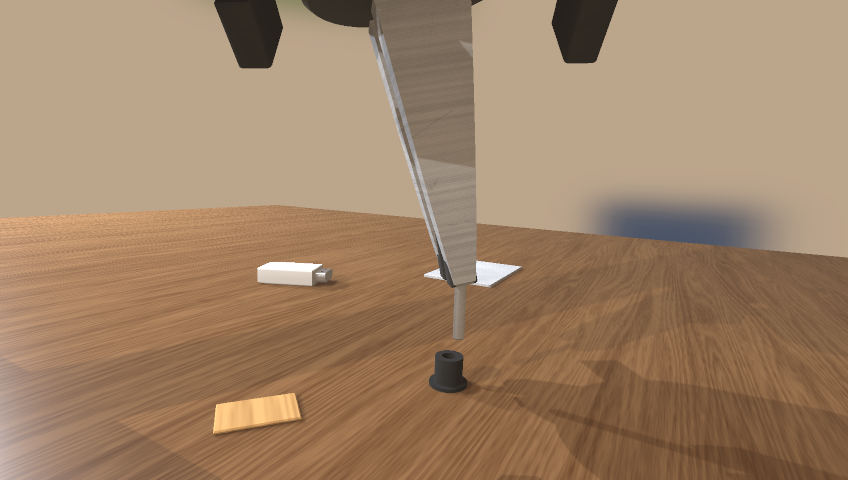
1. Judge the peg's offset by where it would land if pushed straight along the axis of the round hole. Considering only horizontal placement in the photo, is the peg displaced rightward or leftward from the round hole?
It's displaced rightward.

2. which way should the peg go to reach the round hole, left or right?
left

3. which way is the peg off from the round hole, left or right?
right

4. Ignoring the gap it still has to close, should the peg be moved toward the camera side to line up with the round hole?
Yes
